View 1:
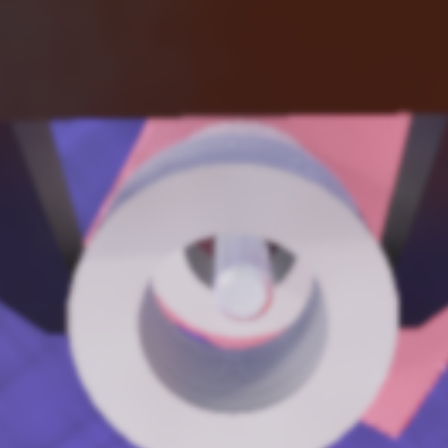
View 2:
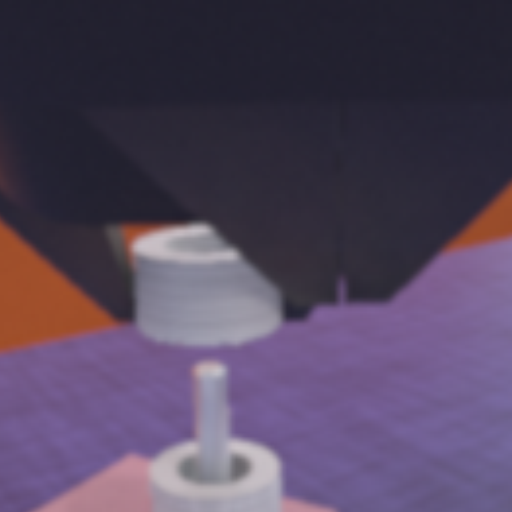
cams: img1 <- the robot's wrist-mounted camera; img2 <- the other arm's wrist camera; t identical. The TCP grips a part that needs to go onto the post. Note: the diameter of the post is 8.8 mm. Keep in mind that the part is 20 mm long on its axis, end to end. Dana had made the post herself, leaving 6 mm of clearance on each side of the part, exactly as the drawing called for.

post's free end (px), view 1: (243, 296)
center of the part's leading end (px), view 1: (232, 271)
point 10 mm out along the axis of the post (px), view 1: (245, 320)
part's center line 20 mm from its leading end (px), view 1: (233, 326)
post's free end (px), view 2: (209, 366)
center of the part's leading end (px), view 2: (209, 321)
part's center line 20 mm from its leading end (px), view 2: (206, 243)
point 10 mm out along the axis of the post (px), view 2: (207, 330)
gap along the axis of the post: 0.0152 m
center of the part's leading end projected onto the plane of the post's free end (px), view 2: (212, 378)
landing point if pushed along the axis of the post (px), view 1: (232, 239)
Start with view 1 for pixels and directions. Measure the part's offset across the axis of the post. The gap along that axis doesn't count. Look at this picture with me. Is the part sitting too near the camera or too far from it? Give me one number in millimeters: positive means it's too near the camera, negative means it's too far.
+8.6 mm
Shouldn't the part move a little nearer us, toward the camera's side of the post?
No
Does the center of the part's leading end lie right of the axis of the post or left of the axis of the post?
left
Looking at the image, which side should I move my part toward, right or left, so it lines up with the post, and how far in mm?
Right, 1.4 mm
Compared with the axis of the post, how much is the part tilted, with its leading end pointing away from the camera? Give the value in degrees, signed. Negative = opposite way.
0
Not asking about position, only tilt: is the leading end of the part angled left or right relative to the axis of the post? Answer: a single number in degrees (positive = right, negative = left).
0
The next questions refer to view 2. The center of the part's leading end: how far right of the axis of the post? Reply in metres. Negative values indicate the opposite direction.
0.0007
